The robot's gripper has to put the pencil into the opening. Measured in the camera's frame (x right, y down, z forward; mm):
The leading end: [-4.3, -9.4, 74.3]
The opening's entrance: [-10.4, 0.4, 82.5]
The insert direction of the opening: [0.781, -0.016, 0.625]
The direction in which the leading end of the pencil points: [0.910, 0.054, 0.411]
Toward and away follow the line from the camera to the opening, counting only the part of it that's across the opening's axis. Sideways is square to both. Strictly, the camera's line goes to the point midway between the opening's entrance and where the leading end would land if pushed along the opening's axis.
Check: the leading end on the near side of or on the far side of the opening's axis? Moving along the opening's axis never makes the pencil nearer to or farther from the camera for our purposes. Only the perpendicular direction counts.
Near side
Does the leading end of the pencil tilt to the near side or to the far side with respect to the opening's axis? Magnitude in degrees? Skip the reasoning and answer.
Near side, 14.5°
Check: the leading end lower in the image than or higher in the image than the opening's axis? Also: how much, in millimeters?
Higher, 10.3 mm
